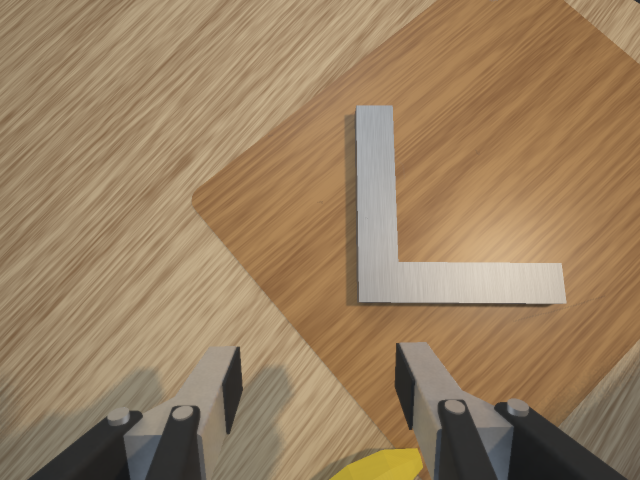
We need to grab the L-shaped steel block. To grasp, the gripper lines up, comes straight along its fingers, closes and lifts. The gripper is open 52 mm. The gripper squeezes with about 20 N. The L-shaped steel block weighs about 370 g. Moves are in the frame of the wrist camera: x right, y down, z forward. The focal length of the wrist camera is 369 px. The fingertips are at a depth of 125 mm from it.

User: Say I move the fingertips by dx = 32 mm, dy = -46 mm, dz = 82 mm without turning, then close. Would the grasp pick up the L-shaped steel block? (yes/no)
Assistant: yes

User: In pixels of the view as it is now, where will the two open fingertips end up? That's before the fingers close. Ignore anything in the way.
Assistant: [330, 234] and [423, 233]

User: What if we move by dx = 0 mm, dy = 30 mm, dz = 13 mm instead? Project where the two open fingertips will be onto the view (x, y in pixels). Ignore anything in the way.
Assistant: [248, 436] and [388, 432]

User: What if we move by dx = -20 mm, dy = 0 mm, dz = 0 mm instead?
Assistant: [183, 368] and [337, 365]

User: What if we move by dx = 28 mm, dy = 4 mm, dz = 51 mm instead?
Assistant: [322, 339] and [431, 337]

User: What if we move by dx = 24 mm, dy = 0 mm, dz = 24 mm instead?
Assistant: [314, 347] and [443, 344]

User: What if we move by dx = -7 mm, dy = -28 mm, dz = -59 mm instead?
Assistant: [133, 325] and [423, 319]

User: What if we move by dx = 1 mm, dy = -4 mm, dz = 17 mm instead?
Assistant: [252, 343] and [388, 340]

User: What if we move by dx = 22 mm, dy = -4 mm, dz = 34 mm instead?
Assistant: [310, 330] and [431, 328]
